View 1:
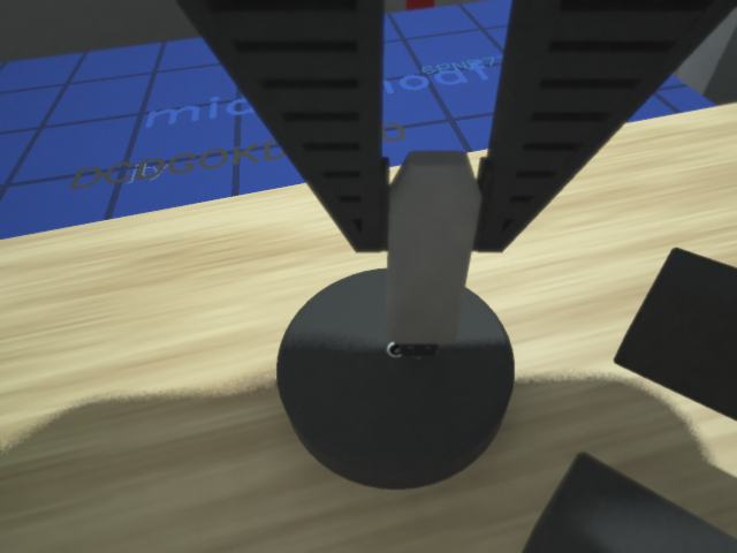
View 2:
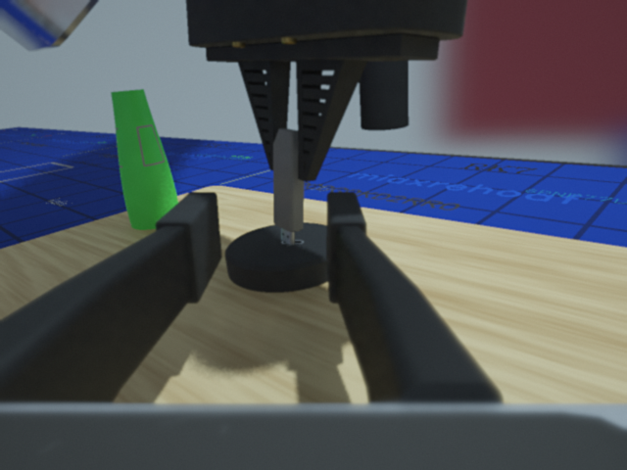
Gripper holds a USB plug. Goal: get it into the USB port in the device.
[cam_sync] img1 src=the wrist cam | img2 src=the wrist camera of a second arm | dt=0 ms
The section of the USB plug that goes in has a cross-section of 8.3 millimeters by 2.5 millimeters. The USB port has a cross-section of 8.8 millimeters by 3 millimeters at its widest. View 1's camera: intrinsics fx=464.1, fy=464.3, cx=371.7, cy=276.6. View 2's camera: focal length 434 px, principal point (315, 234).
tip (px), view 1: (417, 352)
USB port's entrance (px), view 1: (405, 342)
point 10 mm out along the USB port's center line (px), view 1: (405, 316)
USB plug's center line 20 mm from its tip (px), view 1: (424, 286)
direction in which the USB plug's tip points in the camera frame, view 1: [0.00, 0.74, 0.67]
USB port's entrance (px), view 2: (292, 242)
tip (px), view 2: (288, 242)
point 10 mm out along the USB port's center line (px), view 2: (290, 220)
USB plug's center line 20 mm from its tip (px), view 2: (288, 196)
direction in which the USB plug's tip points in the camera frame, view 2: [-0.03, 0.94, 0.34]
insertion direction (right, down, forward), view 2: [0.08, 0.93, 0.35]
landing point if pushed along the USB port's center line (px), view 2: (288, 246)
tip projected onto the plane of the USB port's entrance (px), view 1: (417, 356)
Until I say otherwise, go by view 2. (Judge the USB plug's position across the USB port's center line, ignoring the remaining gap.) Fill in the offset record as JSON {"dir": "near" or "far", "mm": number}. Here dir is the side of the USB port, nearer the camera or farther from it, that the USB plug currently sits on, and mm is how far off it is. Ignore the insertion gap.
{"dir": "near", "mm": 4.1}
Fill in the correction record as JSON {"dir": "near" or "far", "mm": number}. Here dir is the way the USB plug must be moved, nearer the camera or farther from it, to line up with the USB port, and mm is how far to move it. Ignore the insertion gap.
{"dir": "far", "mm": 4.1}
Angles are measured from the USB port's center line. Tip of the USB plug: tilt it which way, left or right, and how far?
6° to the right
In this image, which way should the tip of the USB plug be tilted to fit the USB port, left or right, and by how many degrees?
Right, 6 degrees
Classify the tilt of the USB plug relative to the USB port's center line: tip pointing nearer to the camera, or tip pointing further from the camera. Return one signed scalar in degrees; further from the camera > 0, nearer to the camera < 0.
0
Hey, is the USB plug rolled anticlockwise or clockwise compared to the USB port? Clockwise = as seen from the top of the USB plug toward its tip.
clockwise
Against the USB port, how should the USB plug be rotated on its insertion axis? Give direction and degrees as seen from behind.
Anticlockwise 37°
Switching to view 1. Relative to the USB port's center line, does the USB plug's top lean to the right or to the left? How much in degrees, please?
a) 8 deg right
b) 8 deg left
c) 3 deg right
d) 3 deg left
c
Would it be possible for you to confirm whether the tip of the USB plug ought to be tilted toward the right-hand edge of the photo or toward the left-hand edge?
It ought to be tilted toward the right-hand edge.
